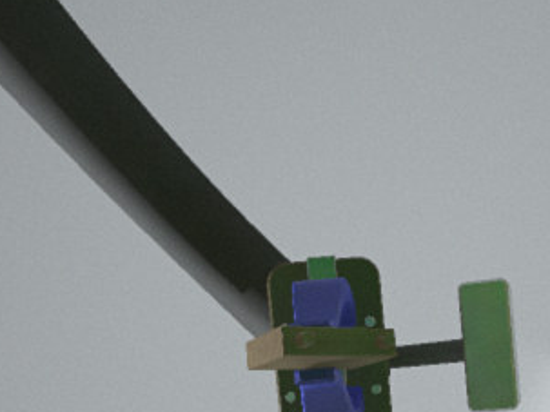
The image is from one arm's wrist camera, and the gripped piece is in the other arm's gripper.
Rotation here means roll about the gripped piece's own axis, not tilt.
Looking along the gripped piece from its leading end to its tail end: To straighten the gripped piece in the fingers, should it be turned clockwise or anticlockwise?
Anticlockwise
